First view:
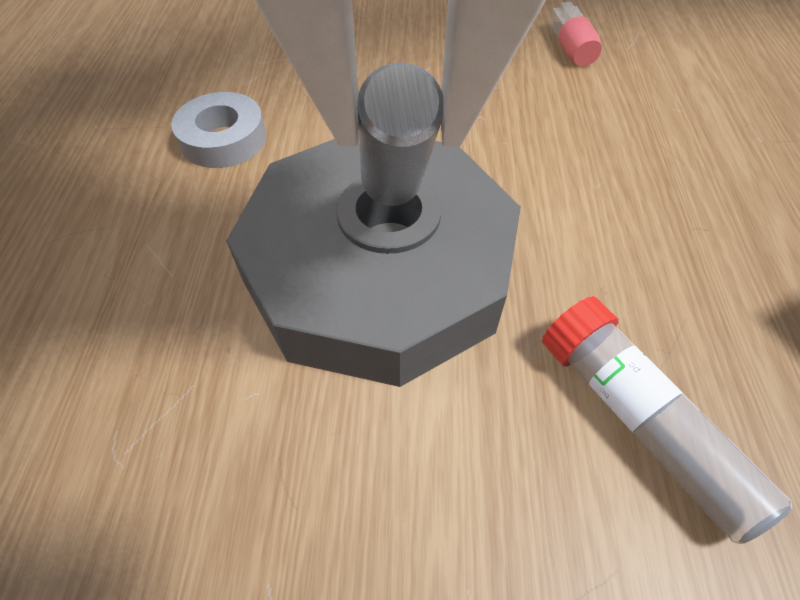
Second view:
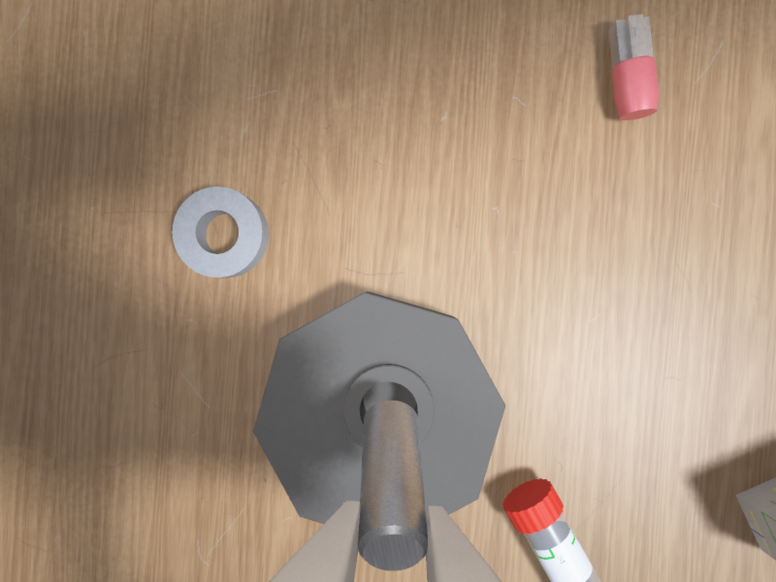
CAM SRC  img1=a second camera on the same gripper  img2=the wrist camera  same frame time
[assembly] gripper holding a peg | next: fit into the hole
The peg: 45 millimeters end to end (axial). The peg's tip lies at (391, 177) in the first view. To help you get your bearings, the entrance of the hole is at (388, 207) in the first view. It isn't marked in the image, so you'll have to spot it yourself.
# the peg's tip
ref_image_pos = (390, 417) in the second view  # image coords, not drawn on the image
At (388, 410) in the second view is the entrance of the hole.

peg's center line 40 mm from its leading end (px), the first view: (400, 112)
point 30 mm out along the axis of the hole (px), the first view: (386, 119)
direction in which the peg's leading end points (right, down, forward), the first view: [-0.06, 0.09, 0.99]
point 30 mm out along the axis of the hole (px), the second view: (385, 437)
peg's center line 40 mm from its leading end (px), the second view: (392, 535)
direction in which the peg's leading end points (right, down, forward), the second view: [-0.01, -0.50, 0.87]
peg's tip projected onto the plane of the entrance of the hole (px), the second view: (391, 409)
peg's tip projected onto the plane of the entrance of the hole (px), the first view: (392, 205)

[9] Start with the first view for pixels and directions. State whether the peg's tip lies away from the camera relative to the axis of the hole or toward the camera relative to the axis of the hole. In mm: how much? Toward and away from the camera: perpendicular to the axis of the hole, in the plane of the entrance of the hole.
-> away, 1 mm

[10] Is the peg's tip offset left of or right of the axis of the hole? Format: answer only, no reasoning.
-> right

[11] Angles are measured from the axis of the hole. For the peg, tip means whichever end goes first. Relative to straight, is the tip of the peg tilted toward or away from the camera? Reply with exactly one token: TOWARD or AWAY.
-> AWAY

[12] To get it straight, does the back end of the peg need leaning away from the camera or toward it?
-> Away from the camera
